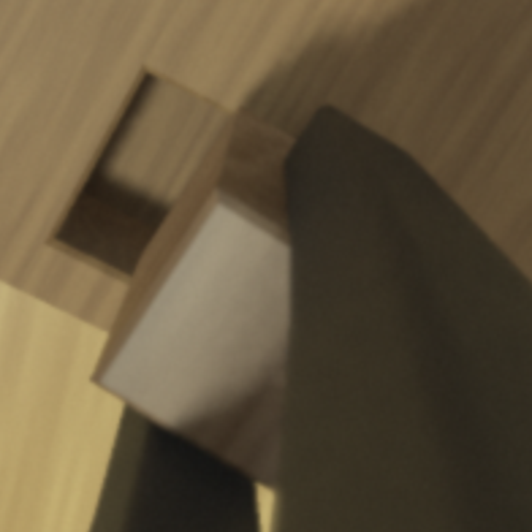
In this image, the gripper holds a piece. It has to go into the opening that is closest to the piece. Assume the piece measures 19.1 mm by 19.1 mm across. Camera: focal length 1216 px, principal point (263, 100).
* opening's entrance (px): (188, 204)
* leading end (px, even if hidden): (267, 226)
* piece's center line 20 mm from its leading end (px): (260, 294)
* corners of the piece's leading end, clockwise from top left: (242, 112), (384, 203), (292, 335), (153, 249)
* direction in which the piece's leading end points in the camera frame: [0.04, -0.20, 0.98]
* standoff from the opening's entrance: 3.6 mm
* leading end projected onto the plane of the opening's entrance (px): (266, 213)
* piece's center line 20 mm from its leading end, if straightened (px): (275, 313)
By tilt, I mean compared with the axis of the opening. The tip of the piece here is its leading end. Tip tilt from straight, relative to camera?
5° away from the camera.
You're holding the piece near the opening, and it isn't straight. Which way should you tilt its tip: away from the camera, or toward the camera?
toward
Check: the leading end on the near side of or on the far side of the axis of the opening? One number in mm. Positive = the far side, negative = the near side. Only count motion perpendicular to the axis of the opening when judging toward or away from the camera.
1.1
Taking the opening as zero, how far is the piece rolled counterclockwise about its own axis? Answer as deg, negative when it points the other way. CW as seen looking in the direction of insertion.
-3
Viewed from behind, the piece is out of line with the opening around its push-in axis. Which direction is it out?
Clockwise
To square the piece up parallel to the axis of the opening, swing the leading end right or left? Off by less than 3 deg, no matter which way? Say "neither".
left
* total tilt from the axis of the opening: 6 deg
